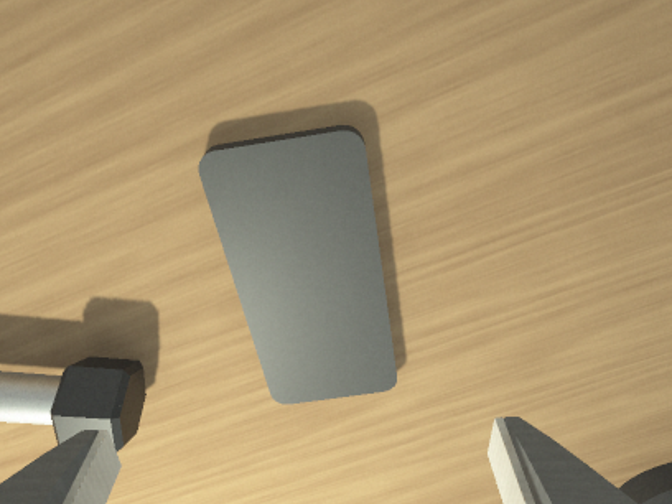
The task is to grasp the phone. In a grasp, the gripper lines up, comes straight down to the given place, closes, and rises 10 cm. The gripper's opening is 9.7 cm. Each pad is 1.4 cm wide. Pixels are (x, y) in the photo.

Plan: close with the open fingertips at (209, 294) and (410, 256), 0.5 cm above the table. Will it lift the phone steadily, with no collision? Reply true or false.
true
